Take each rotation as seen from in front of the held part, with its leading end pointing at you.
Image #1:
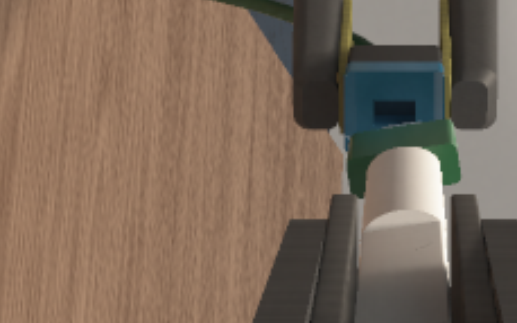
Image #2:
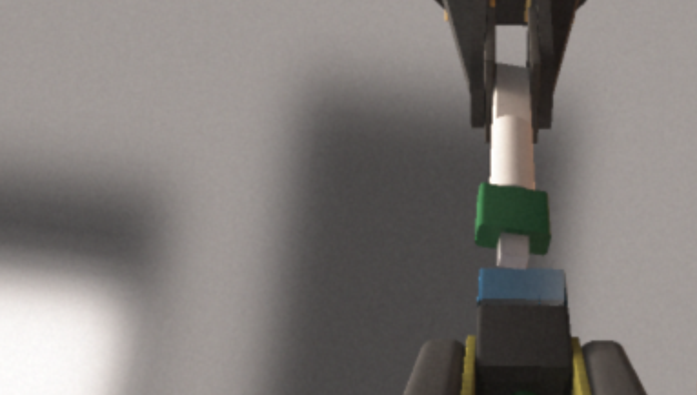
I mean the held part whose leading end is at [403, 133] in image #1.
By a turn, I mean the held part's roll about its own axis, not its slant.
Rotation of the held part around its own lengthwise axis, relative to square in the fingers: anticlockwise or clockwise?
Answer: clockwise
